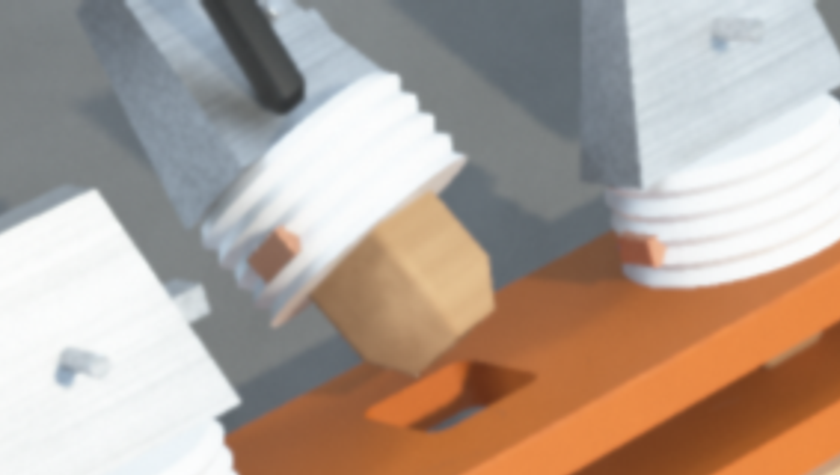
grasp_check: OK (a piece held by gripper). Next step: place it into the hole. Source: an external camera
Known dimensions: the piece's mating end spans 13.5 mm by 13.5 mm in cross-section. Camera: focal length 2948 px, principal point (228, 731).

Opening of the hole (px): (450, 395)
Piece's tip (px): (454, 343)
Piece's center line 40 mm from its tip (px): (219, 66)
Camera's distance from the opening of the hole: 32.9 cm
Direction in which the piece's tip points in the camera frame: [0.65, 0.76, 0.00]
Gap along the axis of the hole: 5.3 mm
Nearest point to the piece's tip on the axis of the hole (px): (437, 352)
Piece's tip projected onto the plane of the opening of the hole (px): (467, 386)
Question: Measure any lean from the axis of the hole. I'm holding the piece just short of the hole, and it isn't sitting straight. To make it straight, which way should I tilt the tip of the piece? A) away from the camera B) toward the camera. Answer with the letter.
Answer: A
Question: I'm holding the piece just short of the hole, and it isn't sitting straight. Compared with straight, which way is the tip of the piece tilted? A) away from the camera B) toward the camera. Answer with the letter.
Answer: B
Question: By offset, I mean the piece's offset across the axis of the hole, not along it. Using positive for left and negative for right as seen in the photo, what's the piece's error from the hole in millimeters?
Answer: -2.1 mm
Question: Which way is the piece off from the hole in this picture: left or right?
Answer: right
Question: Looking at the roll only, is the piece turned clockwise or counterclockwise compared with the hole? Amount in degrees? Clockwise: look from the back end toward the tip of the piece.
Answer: Counterclockwise, 26 degrees
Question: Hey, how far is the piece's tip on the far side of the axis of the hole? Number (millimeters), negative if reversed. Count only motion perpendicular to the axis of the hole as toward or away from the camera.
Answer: 1.2
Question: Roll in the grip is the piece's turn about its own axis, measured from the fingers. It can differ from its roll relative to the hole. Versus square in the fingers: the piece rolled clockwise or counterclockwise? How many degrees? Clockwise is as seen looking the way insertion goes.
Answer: Counterclockwise, 29 degrees
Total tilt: 33 degrees
